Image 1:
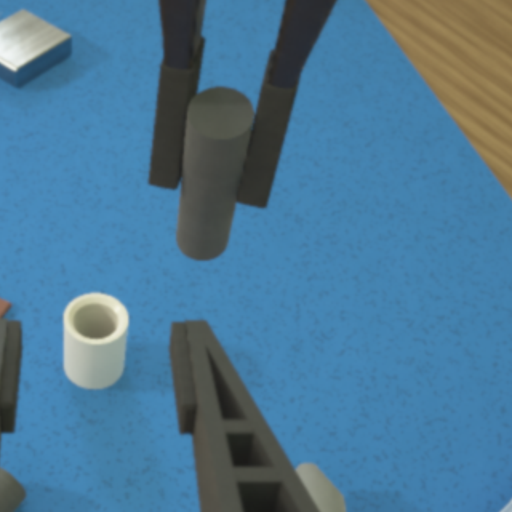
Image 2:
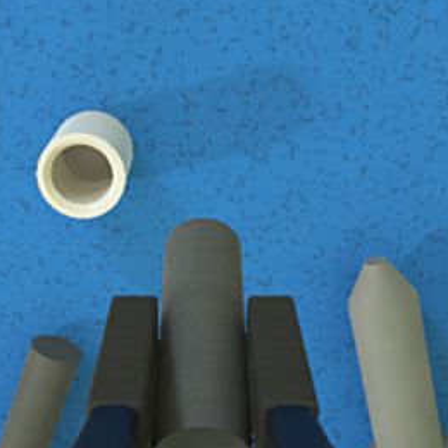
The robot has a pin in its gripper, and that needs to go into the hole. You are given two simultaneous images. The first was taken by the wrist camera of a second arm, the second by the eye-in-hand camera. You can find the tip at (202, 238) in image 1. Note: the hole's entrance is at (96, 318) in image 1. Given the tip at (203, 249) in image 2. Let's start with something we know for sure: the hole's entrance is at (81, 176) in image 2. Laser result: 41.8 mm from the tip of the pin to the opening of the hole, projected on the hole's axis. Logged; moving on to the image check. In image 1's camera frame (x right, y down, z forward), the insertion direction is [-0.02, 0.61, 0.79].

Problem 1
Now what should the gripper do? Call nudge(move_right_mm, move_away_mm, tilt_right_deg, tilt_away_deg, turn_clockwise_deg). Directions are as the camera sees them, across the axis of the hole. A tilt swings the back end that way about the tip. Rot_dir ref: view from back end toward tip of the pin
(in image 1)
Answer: nudge(-25.4, 4.8, 2, 13, 0)
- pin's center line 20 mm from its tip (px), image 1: (209, 191)
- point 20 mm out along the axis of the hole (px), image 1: (98, 272)
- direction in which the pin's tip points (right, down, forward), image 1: [0.05, 0.41, 0.91]
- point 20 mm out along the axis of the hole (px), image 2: (67, 205)
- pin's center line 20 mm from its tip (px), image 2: (202, 325)
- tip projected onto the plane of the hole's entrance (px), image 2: (203, 180)
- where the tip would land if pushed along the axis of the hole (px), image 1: (183, 341)
